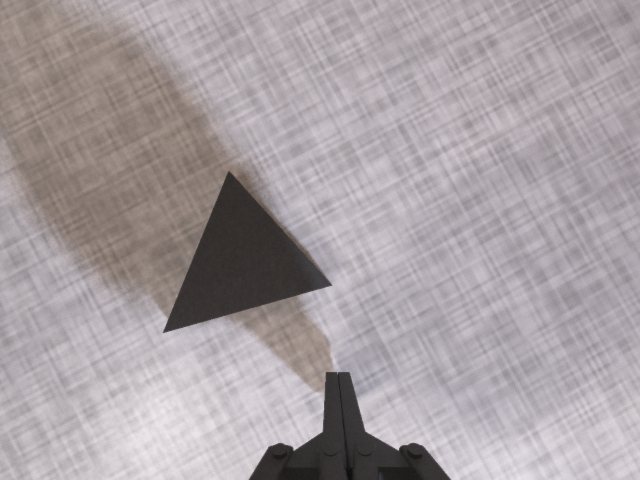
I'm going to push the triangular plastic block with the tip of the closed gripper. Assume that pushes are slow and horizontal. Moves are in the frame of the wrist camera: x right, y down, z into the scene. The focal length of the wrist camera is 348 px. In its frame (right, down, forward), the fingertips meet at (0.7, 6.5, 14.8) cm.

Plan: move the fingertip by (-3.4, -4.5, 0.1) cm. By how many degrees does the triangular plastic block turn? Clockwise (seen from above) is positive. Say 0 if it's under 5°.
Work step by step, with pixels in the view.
The push goes from (337, 391) to (257, 285).
In the view, it goes mostly up.
The center of mass is at (244, 262).
The push's line passes through the center of mass.
Pushing up, through the center of mass, slides it with almost no turn.
Answer: 0
